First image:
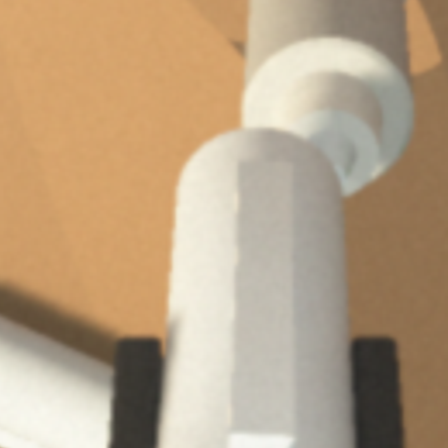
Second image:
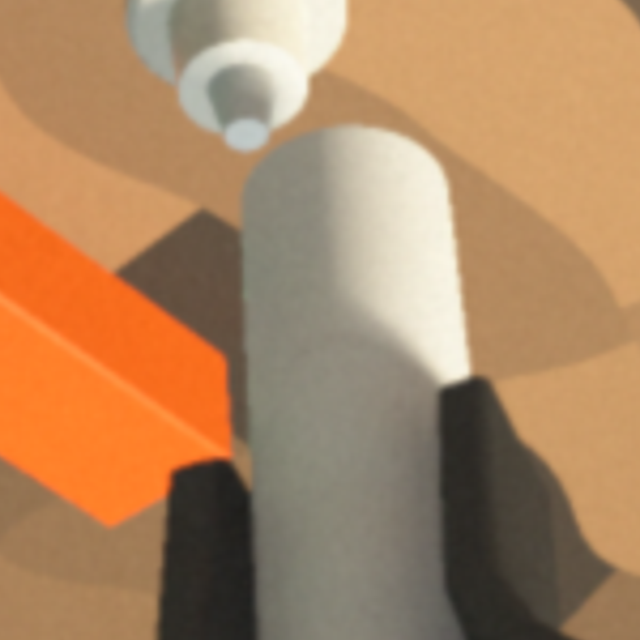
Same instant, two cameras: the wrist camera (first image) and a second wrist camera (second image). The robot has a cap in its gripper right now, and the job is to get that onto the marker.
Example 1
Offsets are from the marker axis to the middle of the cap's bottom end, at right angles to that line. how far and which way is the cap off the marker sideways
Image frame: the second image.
6.4 mm right
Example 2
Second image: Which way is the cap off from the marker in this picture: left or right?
right
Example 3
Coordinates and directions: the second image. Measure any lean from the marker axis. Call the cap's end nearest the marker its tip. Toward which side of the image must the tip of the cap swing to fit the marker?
Left
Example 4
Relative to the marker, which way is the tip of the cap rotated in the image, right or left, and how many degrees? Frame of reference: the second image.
Right, 2 degrees
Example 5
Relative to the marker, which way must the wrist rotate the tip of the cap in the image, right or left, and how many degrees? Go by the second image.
Left, 2 degrees
